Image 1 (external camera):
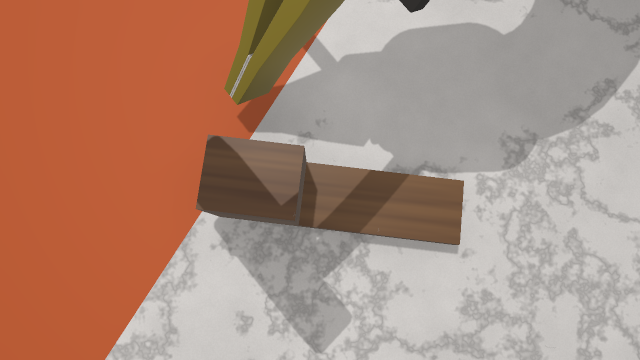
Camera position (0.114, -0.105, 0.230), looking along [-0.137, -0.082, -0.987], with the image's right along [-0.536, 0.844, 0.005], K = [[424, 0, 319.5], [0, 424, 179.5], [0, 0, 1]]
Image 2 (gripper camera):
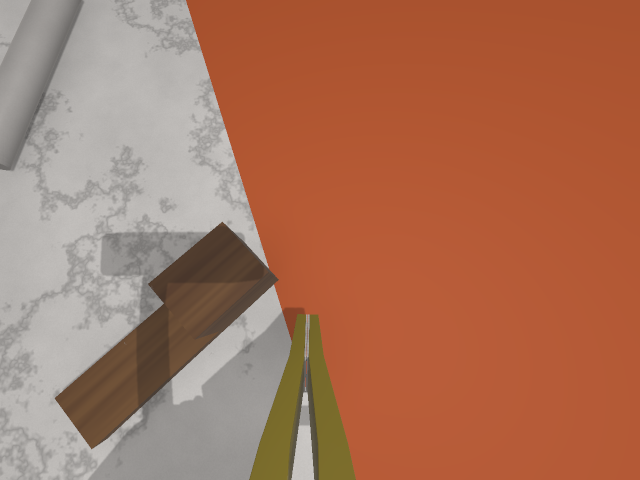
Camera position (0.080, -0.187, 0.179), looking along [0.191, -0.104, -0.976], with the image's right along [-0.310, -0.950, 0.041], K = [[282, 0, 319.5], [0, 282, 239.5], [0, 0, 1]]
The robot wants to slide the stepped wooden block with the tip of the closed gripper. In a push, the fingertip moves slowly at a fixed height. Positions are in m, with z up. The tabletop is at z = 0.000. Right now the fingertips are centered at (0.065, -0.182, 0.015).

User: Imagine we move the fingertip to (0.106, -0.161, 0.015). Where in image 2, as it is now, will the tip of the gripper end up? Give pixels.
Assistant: (251, 270)

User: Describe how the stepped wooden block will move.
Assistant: It slides, and turns counterclockwise by about 20° (seen from above).

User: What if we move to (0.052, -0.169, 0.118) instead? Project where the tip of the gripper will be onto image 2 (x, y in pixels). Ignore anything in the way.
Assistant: (260, 476)

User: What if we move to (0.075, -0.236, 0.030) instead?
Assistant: (398, 280)

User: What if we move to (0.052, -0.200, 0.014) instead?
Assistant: (346, 342)
